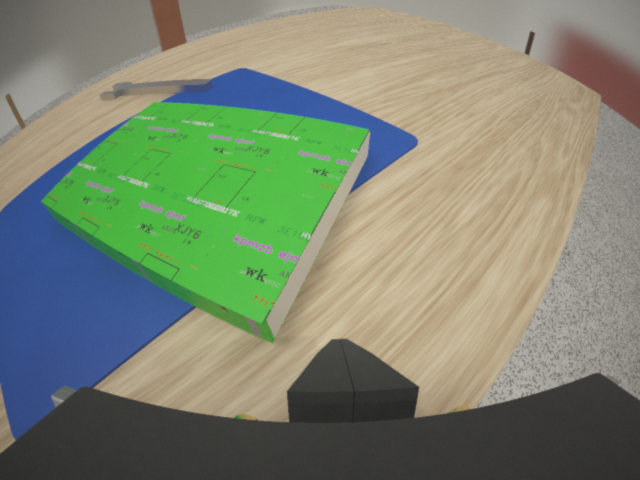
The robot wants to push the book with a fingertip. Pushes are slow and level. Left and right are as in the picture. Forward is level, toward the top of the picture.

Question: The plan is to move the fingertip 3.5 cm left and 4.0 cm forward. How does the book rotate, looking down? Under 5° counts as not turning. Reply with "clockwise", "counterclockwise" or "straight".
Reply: straight
